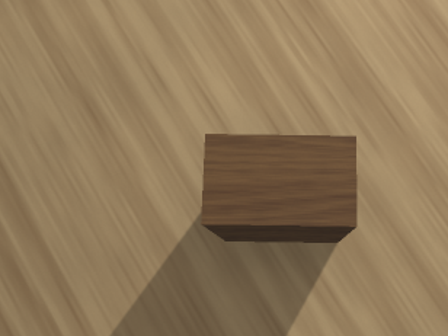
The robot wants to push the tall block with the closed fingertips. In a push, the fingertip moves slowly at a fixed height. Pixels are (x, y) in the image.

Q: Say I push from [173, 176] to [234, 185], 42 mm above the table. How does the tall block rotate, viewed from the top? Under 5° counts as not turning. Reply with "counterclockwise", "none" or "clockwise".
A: none
